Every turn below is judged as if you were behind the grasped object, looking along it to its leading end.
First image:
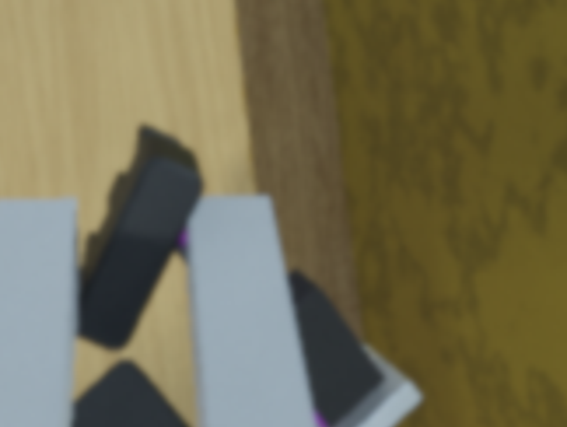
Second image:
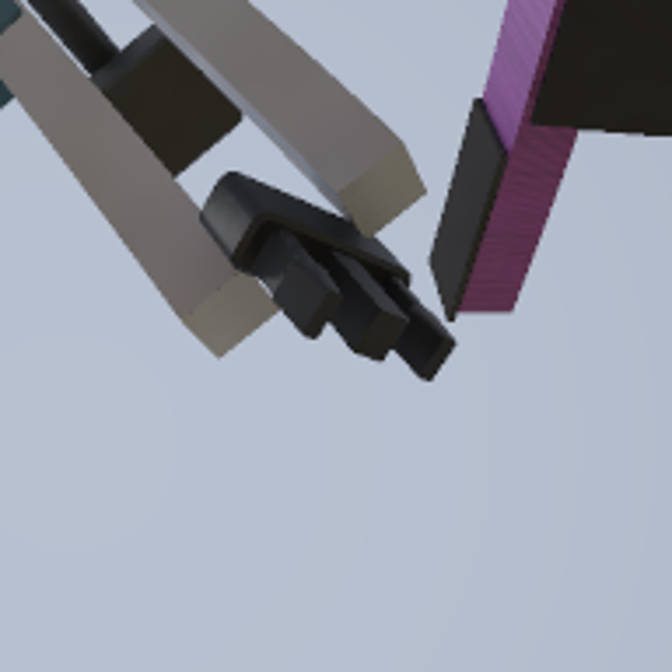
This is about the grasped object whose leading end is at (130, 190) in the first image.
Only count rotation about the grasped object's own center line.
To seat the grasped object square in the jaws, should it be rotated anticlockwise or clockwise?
anticlockwise

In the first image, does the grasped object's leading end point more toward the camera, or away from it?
away
